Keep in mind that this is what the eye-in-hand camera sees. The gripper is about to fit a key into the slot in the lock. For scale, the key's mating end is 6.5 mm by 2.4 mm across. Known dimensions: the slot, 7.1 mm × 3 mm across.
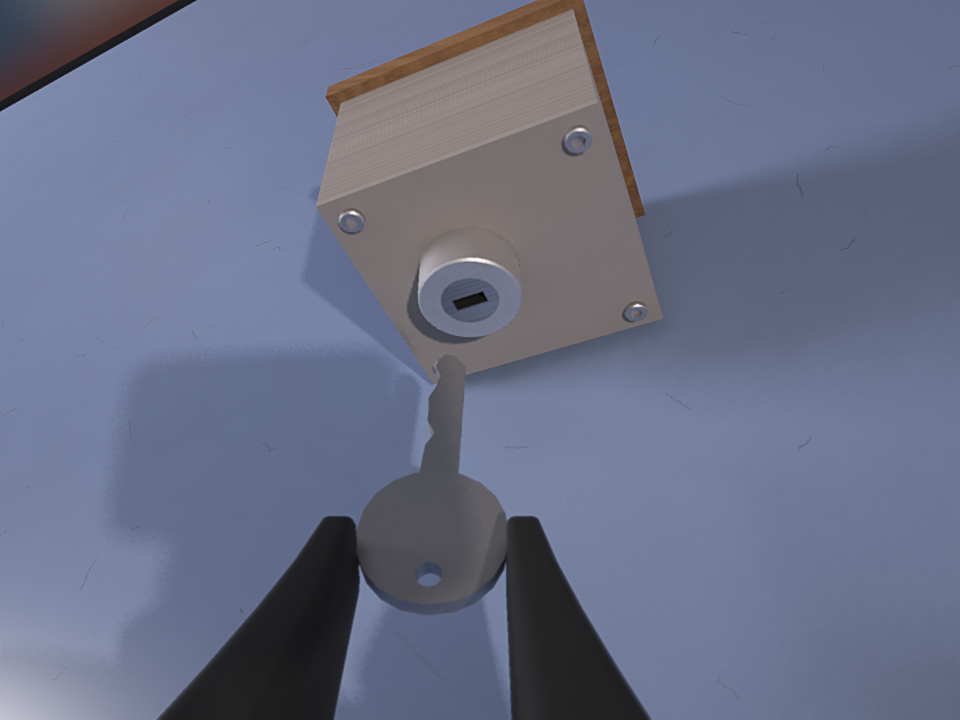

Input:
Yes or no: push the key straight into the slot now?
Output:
No. Tilt the key's rear end 3 degrees to the right, pivoting on its tip. Roll it 22 degrees anticlockwise, as seen from its rear end. Shift the key 4 mm to the right and 1 mm away from the viewer. Then guide it straight in.
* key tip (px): [449, 359]
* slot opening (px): [470, 300]
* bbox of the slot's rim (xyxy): [452, 290, 488, 310]
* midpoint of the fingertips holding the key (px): [432, 552]
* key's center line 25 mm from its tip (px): [440, 462]
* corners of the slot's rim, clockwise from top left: [452, 300], [483, 290], [488, 300], [457, 310]
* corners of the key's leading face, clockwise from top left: [444, 354], [454, 354], [454, 363], [444, 363]
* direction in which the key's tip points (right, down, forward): [0.04, -0.71, 0.71]
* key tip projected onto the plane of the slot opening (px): [450, 297]
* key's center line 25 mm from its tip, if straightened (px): [447, 463]
